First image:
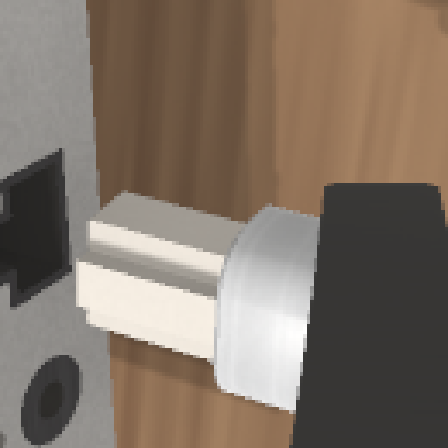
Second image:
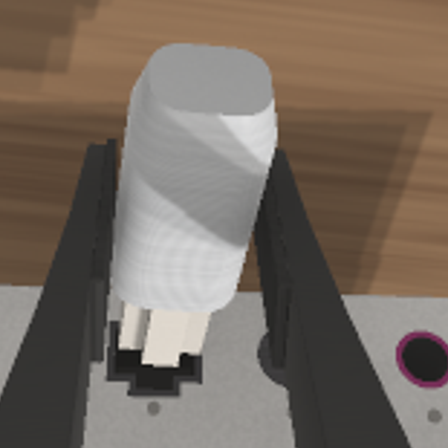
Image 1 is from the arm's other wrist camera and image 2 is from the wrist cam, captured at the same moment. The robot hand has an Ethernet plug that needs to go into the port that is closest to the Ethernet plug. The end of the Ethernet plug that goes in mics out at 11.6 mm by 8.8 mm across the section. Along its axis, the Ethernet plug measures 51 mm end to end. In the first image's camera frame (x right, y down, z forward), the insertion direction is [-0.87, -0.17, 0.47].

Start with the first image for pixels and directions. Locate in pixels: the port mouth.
[37, 228]
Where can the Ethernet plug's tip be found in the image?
[103, 256]
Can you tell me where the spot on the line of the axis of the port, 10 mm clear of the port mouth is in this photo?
[115, 251]
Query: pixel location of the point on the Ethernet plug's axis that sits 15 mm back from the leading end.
[242, 295]
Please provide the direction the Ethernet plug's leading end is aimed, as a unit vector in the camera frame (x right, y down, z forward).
[-0.93, -0.21, 0.30]
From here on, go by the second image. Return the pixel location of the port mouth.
[155, 351]
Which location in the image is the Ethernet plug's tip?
[159, 331]
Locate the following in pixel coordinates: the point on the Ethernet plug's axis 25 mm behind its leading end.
[181, 223]
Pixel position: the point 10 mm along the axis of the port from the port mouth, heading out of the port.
[156, 323]
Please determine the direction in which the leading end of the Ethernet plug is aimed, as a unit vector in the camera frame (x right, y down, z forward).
[-0.11, 0.75, 0.65]
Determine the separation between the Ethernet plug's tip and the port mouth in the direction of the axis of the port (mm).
9
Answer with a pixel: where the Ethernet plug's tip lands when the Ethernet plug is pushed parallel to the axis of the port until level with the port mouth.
[158, 356]
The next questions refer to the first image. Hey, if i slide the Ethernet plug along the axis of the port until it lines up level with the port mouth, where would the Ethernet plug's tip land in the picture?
[32, 235]
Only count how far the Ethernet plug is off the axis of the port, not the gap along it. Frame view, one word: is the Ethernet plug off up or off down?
down
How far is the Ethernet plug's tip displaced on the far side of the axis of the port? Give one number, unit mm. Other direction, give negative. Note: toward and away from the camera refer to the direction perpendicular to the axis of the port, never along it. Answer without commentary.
0
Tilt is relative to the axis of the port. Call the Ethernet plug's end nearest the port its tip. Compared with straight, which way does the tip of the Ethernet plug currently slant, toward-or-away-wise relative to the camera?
Toward the camera
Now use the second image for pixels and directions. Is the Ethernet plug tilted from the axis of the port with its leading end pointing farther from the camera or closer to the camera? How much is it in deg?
9 deg closer
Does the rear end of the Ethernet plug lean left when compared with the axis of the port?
No
